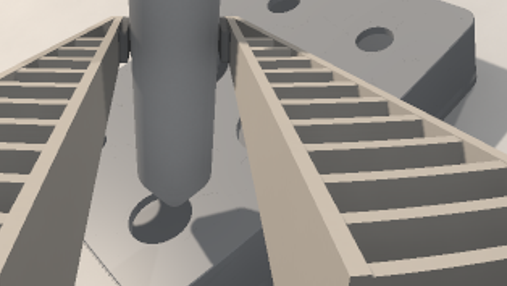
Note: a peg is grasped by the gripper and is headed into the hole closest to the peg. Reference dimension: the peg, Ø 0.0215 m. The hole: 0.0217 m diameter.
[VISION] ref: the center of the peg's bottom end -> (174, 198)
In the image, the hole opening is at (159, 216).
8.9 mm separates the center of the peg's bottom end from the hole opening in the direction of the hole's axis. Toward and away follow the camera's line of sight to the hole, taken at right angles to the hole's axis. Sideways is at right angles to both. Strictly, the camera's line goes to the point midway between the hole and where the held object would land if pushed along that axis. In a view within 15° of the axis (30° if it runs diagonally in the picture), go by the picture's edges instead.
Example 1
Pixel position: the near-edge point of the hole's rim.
(171, 238)
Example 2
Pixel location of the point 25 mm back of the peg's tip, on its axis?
(174, 140)
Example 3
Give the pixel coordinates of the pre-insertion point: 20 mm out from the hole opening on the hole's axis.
(137, 177)
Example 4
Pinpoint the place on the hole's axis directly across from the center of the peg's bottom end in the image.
(150, 199)
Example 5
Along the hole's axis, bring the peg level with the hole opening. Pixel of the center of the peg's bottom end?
(183, 215)
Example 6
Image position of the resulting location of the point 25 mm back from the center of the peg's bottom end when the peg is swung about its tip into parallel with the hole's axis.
(145, 143)
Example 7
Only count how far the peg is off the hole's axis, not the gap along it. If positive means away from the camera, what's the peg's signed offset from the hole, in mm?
-4 mm
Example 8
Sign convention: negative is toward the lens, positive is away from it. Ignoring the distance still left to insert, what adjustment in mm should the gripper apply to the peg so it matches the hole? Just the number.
4
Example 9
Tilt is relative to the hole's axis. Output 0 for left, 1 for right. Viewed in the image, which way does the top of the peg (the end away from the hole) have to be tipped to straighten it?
0
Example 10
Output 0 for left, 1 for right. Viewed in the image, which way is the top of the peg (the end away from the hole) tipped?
1
